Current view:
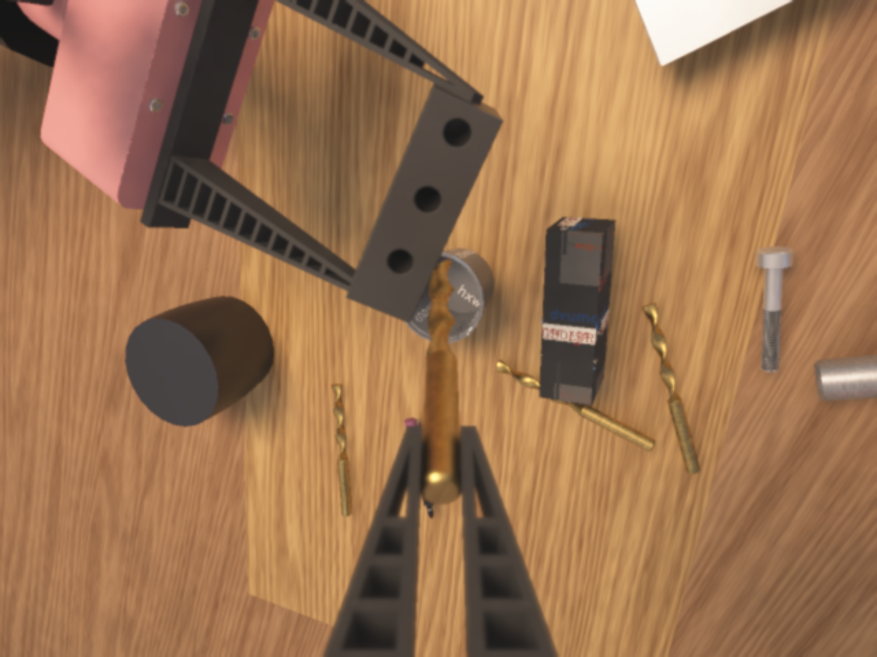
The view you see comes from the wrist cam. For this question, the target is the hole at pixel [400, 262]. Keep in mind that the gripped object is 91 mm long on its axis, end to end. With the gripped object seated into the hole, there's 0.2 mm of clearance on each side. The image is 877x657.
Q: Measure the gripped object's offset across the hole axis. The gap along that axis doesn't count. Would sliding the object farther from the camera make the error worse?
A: No
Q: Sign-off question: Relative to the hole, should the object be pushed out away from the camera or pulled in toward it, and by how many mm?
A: Out away from the camera, 1.2 mm
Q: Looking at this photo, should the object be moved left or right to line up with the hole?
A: It should be moved left.
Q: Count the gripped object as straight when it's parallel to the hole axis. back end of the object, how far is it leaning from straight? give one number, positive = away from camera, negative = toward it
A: +6.3°
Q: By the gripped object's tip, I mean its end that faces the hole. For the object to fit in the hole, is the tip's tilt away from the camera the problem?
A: No
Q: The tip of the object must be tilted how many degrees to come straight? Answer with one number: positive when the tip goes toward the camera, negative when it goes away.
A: -6.3°
